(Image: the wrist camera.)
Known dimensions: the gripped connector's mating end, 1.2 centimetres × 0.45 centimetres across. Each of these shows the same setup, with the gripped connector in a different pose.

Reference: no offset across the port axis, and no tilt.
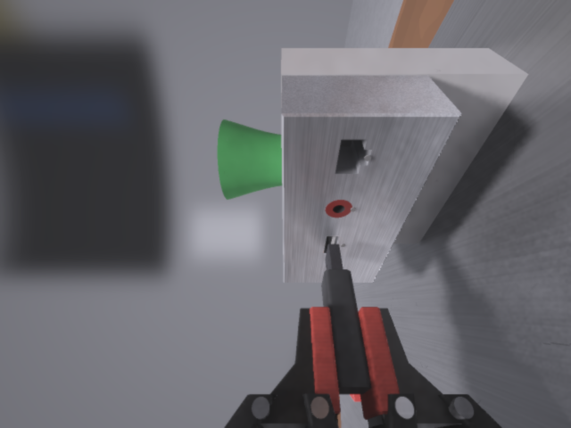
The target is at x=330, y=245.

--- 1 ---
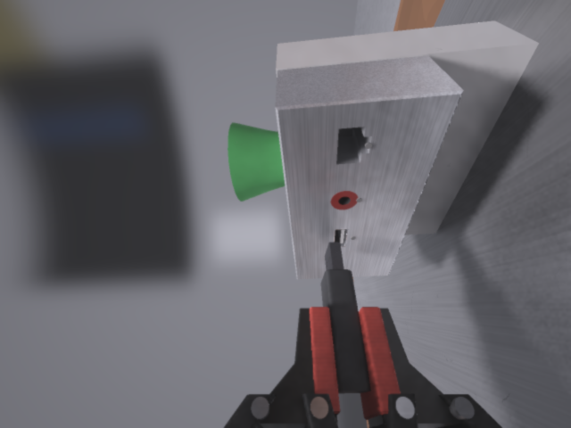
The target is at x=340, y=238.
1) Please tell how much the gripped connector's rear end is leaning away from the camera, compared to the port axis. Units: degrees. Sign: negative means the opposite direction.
5
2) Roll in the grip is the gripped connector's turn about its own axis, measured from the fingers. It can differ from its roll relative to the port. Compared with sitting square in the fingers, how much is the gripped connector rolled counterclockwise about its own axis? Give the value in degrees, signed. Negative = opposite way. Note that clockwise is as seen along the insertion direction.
-2
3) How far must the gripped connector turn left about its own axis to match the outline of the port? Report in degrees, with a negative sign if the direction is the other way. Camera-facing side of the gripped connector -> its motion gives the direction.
7
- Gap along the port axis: 5 mm

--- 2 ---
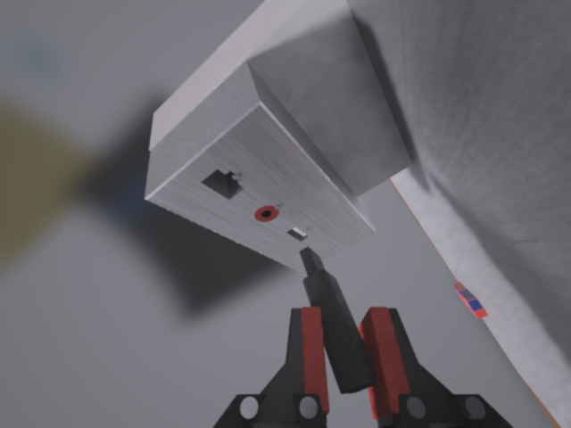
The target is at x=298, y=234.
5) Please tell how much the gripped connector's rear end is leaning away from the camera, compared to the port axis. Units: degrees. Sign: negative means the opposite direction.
-3
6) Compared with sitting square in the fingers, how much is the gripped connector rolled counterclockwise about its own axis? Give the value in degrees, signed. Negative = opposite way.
31
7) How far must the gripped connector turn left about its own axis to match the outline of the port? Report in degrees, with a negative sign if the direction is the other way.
5
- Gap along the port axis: 11 mm

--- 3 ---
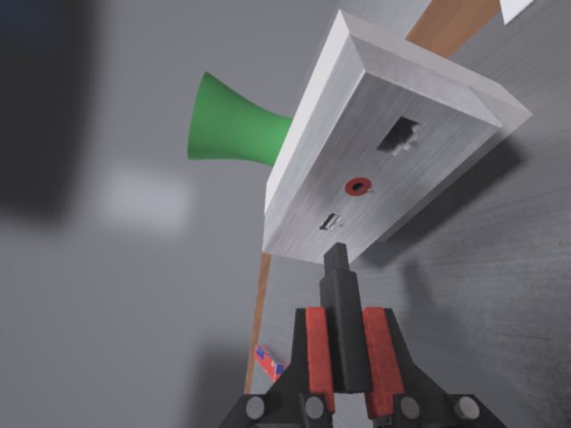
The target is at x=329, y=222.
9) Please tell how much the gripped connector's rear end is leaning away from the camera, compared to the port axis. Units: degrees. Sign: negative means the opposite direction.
2
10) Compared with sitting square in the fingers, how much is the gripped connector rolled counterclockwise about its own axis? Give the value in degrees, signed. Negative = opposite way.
-19
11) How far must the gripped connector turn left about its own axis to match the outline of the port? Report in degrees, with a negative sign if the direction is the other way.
0
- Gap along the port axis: 12 mm

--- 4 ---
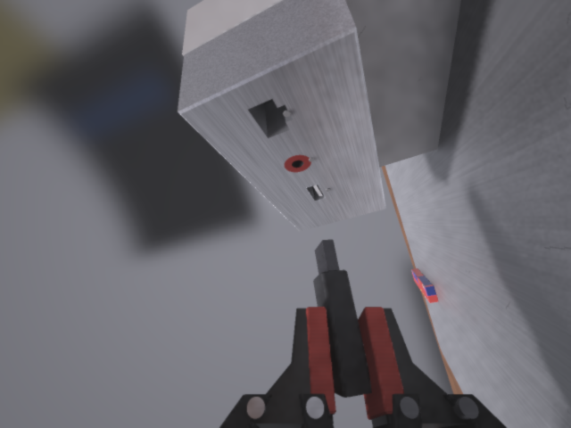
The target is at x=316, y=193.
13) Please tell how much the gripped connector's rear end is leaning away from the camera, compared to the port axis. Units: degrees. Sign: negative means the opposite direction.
2
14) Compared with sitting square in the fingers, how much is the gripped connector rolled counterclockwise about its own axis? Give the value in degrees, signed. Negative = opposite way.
-8
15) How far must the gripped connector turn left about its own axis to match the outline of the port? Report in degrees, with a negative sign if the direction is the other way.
31
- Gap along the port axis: 23 mm

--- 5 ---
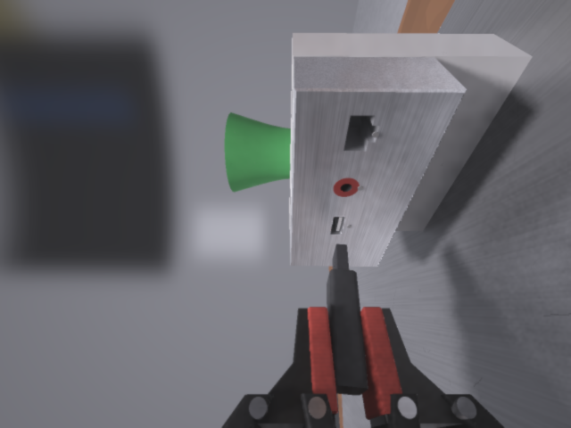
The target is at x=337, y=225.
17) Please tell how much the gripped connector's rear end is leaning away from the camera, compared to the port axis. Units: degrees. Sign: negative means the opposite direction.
-1
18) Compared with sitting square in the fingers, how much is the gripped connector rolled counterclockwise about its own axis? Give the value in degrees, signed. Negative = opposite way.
0
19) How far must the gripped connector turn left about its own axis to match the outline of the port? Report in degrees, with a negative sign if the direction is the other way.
0
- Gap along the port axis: 12 mm

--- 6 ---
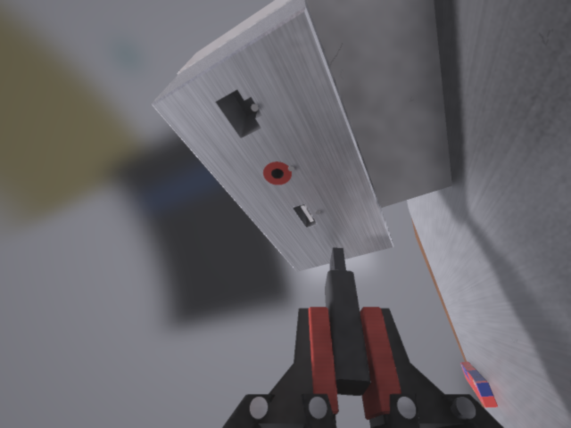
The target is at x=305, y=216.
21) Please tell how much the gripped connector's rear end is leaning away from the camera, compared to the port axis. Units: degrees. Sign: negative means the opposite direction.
-4
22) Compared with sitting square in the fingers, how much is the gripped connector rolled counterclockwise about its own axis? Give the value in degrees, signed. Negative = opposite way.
0
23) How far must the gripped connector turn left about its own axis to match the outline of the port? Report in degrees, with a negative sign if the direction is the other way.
27
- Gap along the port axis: 5 mm

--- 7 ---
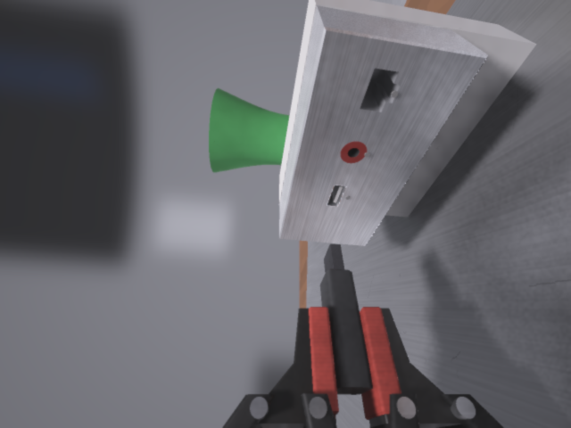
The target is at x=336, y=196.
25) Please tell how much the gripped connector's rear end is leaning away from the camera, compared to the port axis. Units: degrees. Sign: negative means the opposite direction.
0
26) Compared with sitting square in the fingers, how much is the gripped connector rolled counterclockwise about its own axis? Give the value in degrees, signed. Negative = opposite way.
-6
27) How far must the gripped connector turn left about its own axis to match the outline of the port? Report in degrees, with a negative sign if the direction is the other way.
-2
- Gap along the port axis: 20 mm
